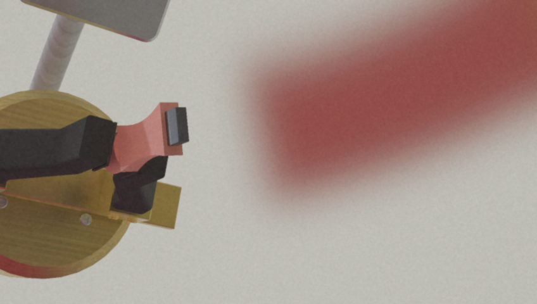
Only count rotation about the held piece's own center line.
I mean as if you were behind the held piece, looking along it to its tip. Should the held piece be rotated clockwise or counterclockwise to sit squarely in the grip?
counterclockwise
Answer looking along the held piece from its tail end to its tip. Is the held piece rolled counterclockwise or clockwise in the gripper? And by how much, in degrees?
clockwise, 16°
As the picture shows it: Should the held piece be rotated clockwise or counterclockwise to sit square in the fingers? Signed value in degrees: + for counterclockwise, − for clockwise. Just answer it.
-16
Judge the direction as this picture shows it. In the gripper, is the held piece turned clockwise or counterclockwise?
counterclockwise
